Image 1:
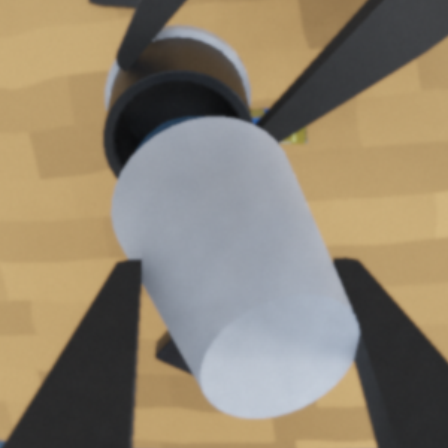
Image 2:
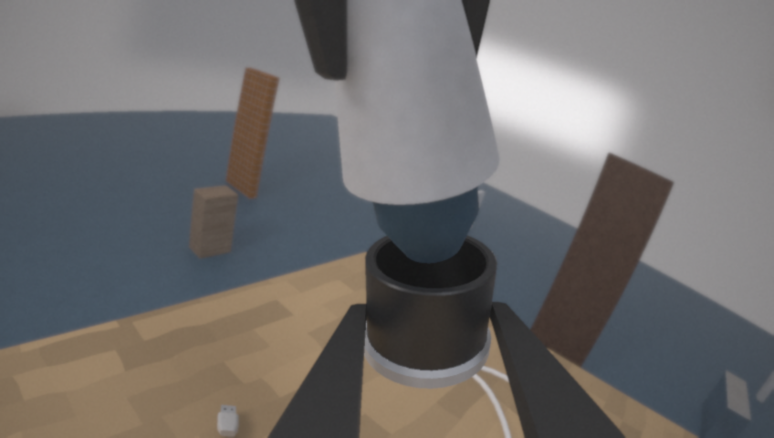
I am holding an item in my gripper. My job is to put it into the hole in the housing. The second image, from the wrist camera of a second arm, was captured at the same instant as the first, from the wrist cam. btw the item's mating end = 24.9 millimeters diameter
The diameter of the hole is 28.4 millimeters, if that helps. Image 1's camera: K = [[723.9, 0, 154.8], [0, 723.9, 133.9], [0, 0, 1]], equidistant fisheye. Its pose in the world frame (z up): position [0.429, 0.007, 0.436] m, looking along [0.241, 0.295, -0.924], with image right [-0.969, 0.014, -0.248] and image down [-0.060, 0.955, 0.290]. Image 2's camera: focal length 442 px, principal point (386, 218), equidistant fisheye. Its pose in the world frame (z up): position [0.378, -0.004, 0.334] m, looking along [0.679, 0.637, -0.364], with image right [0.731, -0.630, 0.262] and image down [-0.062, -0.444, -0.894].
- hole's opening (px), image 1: (179, 142)
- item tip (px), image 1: (178, 150)
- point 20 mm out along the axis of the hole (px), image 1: (180, 187)
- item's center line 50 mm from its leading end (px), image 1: (247, 290)
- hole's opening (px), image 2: (431, 256)
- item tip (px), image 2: (432, 244)
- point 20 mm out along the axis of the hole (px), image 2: (434, 182)
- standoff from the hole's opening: 3 mm
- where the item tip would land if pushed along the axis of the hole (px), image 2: (431, 256)
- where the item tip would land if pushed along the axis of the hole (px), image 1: (178, 143)
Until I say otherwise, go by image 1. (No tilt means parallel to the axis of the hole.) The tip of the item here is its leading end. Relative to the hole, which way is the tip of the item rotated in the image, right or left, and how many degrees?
Left, 12 degrees
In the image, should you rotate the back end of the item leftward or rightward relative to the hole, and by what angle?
Leftward, 12°
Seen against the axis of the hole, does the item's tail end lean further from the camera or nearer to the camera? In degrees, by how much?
further, 1 deg
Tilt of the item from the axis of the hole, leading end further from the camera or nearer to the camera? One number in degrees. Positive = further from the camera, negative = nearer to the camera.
-1
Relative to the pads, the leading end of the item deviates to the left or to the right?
left
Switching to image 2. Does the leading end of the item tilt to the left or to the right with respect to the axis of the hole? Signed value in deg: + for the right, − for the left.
9
